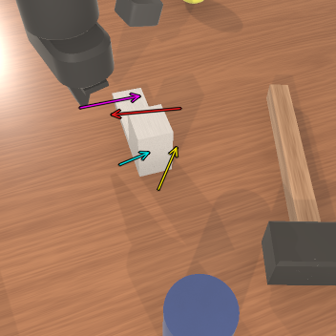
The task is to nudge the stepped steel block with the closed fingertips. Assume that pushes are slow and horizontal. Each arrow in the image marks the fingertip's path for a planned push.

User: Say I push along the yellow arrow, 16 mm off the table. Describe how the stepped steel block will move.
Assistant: It slides, and turns counterclockwise by about 25° (seen from above).

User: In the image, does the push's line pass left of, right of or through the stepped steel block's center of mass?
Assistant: Right of it

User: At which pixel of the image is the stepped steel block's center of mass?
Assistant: (146, 134)
